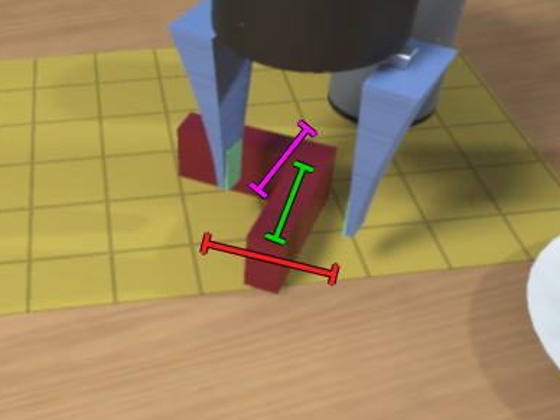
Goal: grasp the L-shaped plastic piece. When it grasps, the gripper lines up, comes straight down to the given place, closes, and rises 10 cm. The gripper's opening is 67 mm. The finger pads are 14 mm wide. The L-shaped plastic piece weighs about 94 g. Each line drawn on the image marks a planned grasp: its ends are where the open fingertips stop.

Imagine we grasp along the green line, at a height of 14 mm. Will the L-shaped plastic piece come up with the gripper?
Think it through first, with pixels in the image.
Open fingertips: (275, 238) and (303, 166)
Way in: a finger hits the L-shaped plastic piece at (290, 214).
Answer: No.
